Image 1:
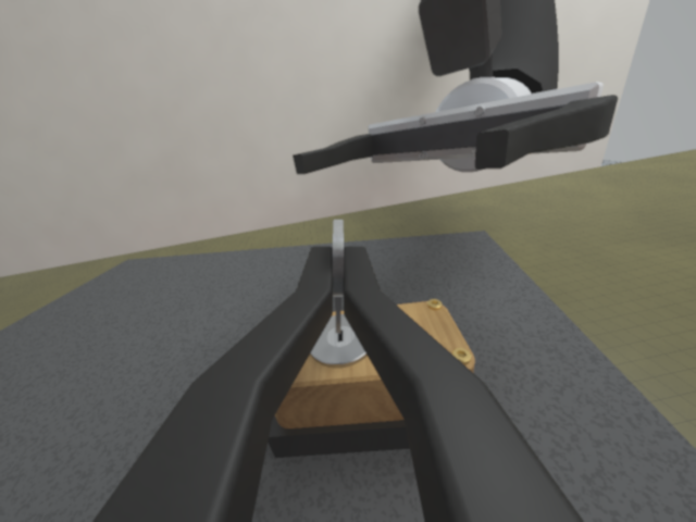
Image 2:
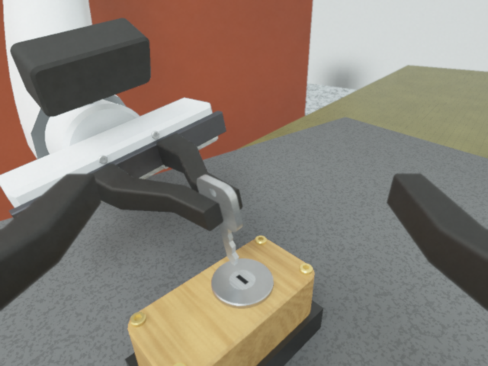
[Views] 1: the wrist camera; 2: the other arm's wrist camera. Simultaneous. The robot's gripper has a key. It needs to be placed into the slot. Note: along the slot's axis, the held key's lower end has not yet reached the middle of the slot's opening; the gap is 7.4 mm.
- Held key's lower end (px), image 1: (338, 331)
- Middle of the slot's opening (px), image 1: (340, 335)
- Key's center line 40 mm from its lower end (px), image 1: (338, 249)
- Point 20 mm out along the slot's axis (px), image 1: (333, 300)
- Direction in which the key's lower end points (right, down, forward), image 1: [0.00, 0.87, 0.49]
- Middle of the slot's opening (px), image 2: (242, 279)
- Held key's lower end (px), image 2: (234, 263)
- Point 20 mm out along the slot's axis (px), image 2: (241, 247)
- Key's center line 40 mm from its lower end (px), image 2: (217, 197)
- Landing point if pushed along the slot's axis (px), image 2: (235, 274)
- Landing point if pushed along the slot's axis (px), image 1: (340, 344)
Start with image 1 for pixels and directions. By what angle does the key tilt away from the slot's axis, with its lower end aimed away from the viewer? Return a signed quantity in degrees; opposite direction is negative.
4
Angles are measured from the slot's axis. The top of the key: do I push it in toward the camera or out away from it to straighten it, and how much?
Out away from the camera, 4 degrees
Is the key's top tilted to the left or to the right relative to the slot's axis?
Right
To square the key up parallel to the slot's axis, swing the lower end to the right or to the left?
Right
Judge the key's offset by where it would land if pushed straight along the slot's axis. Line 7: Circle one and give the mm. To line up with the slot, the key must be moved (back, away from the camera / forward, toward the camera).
Back, away from the camera, 5 mm
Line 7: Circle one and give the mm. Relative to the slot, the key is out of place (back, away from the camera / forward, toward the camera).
Forward, toward the camera, 5 mm
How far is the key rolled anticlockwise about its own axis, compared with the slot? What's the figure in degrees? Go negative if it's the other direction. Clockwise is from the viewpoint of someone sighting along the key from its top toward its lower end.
0
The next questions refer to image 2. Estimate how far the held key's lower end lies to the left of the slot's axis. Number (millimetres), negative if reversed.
3
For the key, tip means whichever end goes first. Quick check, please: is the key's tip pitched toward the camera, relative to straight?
No
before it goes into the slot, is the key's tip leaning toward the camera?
no
